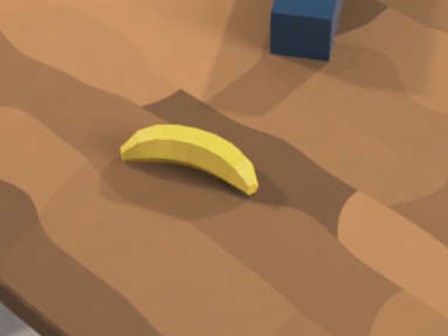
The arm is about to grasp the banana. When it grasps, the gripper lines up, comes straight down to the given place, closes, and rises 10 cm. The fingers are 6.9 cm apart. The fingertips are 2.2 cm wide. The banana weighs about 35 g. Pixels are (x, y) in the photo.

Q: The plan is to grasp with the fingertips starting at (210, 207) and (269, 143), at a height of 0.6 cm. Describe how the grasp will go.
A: It's held firmly, and lifts cleanly.
